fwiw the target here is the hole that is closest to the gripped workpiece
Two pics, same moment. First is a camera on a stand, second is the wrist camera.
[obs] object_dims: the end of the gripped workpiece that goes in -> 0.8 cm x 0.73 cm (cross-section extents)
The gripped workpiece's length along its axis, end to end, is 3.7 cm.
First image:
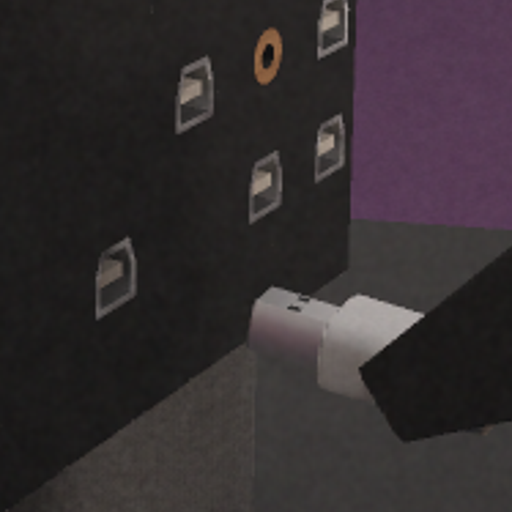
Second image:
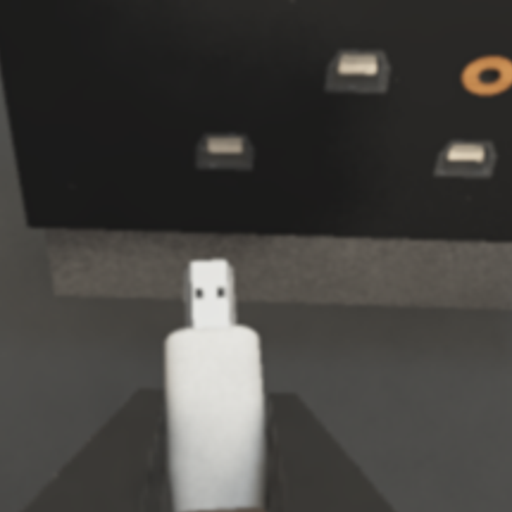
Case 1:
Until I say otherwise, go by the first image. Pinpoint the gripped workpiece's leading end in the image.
(260, 315)

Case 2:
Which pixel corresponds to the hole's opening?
(115, 276)

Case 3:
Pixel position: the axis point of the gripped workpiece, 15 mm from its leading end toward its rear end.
(356, 346)

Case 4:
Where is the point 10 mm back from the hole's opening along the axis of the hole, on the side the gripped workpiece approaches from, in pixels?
(172, 290)

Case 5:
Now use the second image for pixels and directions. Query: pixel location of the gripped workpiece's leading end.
(208, 270)

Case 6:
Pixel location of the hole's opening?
(224, 151)

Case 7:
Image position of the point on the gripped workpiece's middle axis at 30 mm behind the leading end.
(217, 466)

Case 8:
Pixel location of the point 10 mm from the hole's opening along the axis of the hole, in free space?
(223, 194)

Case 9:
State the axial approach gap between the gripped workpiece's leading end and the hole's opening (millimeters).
26 mm

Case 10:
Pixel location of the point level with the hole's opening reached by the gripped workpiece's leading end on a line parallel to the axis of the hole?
(213, 150)

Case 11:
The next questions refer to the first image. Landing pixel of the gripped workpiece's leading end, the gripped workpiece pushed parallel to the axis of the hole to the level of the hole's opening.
(107, 279)

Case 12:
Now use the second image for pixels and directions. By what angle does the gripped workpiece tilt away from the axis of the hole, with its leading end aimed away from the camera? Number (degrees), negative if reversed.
-7

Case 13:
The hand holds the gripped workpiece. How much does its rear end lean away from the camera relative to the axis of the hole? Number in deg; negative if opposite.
7

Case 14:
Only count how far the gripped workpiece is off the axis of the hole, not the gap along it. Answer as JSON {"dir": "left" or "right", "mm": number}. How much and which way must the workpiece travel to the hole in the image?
{"dir": "right", "mm": 2}

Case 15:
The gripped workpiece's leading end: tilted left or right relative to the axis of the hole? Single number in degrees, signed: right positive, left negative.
-5

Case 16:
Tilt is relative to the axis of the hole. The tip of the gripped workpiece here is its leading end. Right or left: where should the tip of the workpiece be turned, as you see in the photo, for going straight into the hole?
right

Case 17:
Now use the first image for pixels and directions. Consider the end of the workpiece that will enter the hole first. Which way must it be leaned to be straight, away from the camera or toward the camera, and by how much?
Away from the camera, 7°
